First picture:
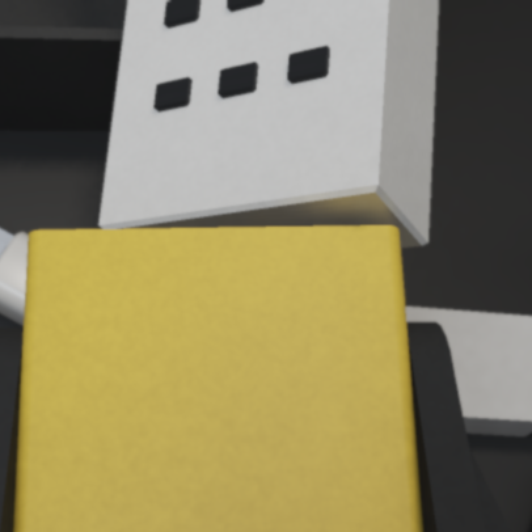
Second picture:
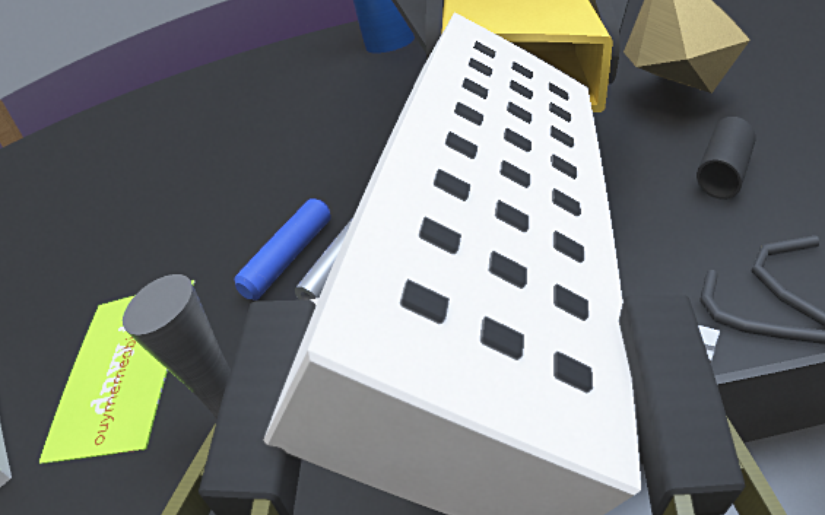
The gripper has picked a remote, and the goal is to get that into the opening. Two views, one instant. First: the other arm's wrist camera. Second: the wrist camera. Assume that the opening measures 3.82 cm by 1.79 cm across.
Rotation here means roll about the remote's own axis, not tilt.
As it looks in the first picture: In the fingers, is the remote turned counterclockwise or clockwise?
Counterclockwise

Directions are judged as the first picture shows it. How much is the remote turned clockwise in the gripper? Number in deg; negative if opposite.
-29.6

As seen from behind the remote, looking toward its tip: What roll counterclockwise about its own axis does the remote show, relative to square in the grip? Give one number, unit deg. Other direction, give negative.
-29.6
